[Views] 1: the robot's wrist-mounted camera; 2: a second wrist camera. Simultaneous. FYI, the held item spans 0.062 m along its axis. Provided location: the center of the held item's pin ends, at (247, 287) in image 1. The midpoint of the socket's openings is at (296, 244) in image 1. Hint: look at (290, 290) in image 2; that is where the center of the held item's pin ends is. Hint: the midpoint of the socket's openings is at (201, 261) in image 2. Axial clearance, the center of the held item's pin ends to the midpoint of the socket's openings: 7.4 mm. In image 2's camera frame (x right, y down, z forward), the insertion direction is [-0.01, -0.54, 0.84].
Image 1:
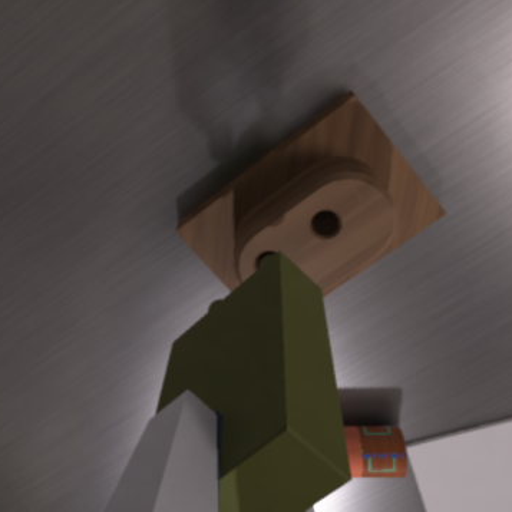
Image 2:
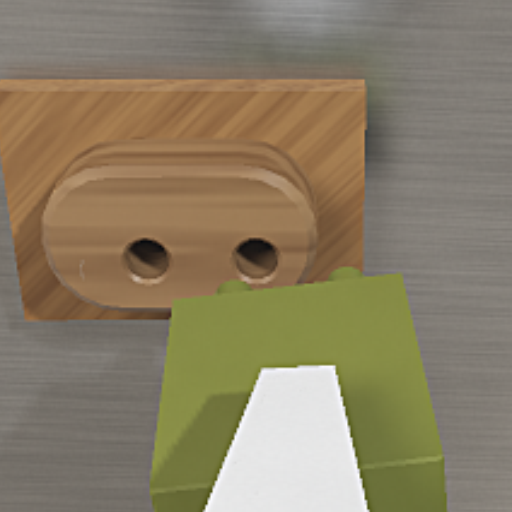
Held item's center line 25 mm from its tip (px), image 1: (242, 353)
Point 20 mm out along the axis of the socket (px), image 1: (303, 285)
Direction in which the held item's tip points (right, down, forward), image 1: [0.06, -0.32, 0.95]
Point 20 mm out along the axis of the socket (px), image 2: (191, 317)
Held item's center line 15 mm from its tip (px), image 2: (292, 334)
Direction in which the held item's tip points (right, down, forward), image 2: [-0.05, -0.54, 0.84]
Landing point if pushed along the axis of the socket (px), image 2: (291, 270)
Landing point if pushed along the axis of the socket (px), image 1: (247, 272)
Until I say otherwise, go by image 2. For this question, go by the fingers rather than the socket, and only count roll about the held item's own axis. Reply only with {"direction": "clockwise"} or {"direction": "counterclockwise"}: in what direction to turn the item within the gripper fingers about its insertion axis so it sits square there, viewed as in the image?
{"direction": "clockwise"}
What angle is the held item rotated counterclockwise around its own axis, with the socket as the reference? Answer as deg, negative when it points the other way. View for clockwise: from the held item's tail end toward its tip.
6
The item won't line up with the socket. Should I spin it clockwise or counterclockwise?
Spin it 6° clockwise.
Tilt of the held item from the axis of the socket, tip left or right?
Left
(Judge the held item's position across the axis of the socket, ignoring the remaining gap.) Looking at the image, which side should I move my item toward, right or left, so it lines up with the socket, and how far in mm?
Left, 15 mm
